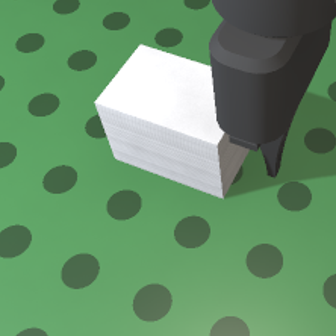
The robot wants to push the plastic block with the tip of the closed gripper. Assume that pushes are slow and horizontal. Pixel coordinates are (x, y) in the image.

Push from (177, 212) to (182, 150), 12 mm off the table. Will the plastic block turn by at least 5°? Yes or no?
No
